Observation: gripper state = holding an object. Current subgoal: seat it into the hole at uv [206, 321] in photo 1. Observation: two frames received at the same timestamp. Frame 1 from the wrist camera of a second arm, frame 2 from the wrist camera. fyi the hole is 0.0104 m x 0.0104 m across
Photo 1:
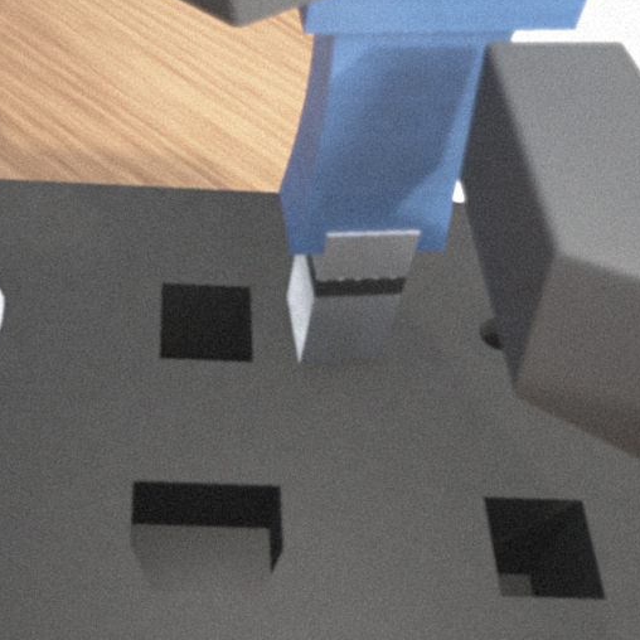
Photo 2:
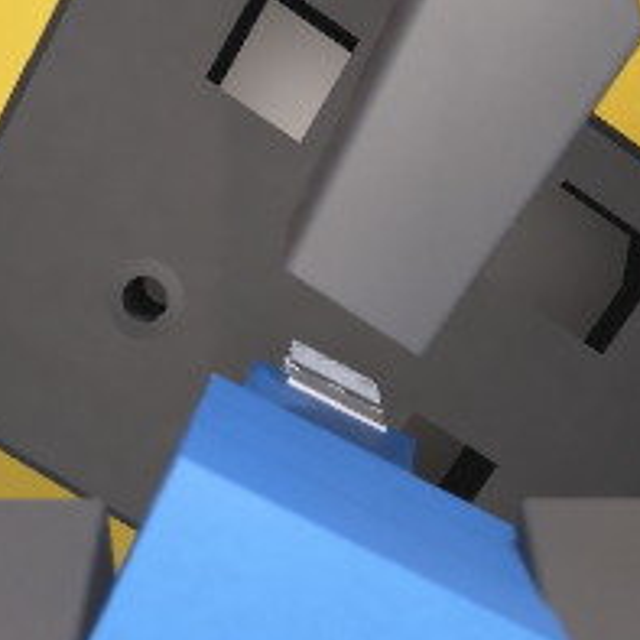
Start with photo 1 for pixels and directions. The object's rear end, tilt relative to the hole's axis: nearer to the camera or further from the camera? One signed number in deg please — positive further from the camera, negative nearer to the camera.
1.0
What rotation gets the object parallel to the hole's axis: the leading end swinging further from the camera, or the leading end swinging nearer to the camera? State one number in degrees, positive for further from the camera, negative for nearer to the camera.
1.0
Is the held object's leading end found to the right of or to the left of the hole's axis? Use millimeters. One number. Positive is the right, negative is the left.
14
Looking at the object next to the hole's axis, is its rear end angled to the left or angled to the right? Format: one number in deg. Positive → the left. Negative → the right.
0.9
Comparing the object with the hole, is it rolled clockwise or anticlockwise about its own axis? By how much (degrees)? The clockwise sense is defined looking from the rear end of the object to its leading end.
5.2 degrees anticlockwise
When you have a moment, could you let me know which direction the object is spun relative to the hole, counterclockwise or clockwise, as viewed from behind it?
Counterclockwise
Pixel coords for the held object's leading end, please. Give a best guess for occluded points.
[332, 329]
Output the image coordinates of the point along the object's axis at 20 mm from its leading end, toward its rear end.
[361, 213]
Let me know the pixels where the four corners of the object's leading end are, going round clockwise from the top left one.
[289, 300], [363, 297], [377, 360], [300, 363]
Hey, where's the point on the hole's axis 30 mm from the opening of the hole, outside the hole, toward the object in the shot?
[230, 138]
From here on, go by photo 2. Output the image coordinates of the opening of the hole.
[428, 480]
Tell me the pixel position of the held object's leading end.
[313, 401]
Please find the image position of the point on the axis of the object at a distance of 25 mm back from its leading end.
[313, 459]
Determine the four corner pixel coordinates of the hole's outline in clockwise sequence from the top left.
[414, 410], [498, 465], [440, 547], [358, 495]
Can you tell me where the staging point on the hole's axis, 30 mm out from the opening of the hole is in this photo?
[457, 563]
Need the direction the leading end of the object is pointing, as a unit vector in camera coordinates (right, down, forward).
[0.00, -0.38, 0.92]
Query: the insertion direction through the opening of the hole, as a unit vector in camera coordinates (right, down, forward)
[0.00, -0.36, 0.93]
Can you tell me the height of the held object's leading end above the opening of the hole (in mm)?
0
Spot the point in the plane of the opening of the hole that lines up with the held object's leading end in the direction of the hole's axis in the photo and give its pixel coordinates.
[313, 400]
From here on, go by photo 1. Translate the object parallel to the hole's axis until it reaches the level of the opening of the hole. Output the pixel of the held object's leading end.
[332, 331]
